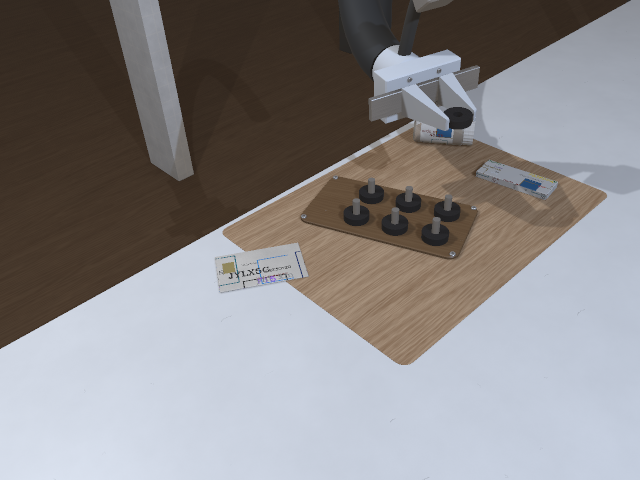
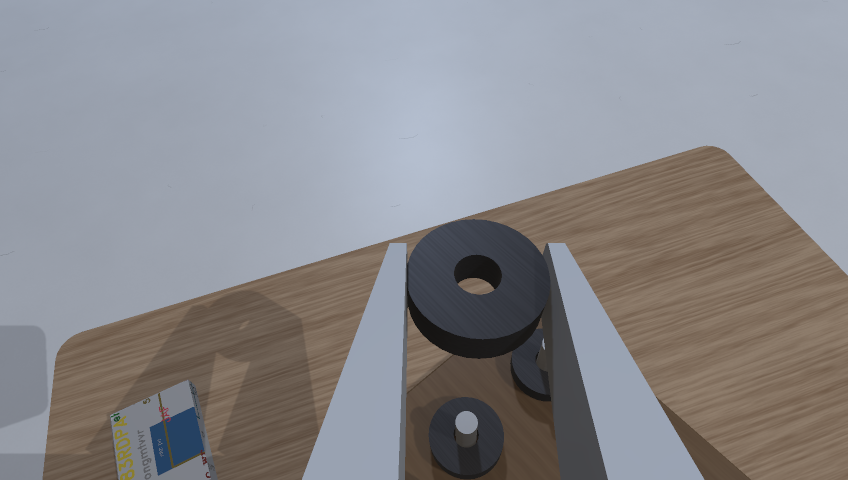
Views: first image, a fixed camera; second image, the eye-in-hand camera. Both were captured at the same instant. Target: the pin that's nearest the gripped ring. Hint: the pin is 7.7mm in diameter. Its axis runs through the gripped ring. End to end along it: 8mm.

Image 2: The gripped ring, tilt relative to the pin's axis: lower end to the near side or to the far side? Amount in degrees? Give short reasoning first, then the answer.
Lower end at [474, 296]
10 mm back along its center line: [478, 268]
If it were straight, that would be at [475, 270]
The difference has a component of 2.2 px to the far side
At about 4.5 px/mm, that's 2.2 / 4.5 = 0.5 mm
Its back end leans asin(0.5 / 10) = 3° that way, so its lower end points to the near side
Final answer: near side, 3°
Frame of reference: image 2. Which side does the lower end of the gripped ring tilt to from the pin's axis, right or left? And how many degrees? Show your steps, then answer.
Lower end at [474, 296]
10 mm back along its center line: [478, 268]
If it were straight, that would be at [475, 270]
The difference has a component of 2.9 px right
At about 5.34 px/mm, that's 2.9 / 5.34 = 0.5 mm
Its back end leans asin(0.5 / 10) = 3° that way, so its lower end points left
Final answer: left, 3°
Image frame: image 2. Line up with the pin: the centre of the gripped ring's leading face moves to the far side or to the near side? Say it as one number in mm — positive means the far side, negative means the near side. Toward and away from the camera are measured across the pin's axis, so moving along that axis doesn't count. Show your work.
Image 2: lower end at [474, 296], pin at [466, 422]
Image 1: lower end at [457, 122], pin at [448, 196]
Let g be the gap along the axis, d the offset away from image 2's camera, and s the offset to the right in image 2
s ≈ 0.7 mm
In image 2 it looks 24.3 mm out along the axis: 0.27 g + 0.96 d - 0.01 s = 24.3
In image 1 it looks 70.7 mm out along the axis: 0.83 g - 0.47 d - 0.3 s = 70.7
Solving: g = 86.1 mm, d = 1.1 mm
Final answer: -1.1
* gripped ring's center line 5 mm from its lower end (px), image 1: [457, 117]
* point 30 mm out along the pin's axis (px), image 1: [451, 171]
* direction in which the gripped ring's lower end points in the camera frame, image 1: [0.07, 0.73, 0.67]
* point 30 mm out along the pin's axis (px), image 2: [467, 392]
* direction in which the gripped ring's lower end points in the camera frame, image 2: [0.00, 0.62, 0.79]
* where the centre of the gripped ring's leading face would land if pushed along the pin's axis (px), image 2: [468, 419]
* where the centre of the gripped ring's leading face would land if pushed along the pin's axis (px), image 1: [448, 196]
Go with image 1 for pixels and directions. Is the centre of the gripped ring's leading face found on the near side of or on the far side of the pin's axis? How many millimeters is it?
near side, 1.2 mm
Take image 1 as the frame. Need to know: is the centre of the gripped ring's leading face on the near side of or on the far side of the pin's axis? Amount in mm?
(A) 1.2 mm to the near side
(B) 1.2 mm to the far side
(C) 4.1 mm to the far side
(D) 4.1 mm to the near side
A
